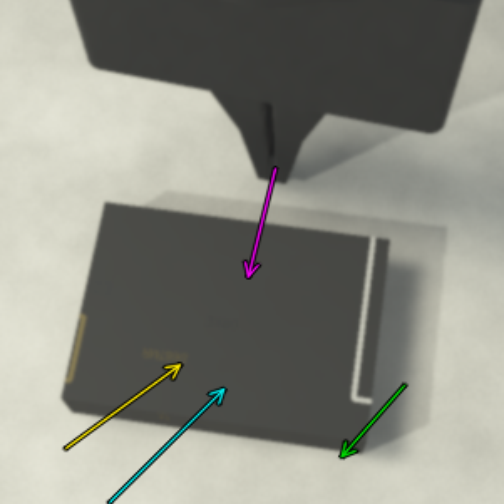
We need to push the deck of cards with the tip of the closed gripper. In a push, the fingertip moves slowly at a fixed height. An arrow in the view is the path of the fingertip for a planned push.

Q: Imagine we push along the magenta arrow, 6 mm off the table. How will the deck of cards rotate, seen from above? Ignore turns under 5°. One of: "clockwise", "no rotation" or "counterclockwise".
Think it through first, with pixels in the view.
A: The push goes from (275, 168) to (248, 276).
In the view, it goes mostly down.
The center of mass is at (231, 326).
The push's line passes through the center of mass.
Pushing down, through the center of mass, slides it with almost no turn.
Answer: no rotation
